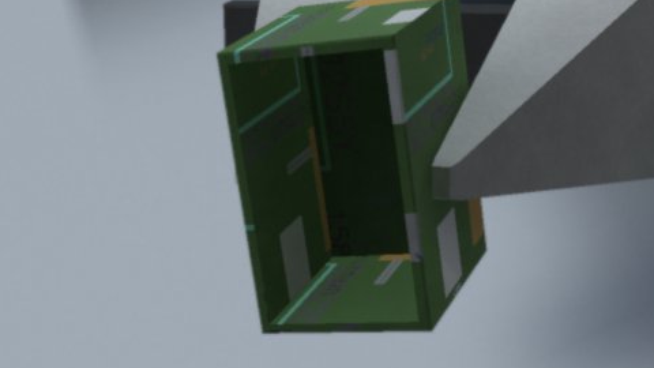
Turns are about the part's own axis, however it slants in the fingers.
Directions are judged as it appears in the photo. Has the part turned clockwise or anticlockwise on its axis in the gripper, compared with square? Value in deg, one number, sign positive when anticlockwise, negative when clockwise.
8
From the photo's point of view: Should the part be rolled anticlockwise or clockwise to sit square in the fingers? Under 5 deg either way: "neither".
Clockwise
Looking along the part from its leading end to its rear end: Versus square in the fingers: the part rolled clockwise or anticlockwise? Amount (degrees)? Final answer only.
Anticlockwise, 8 deg
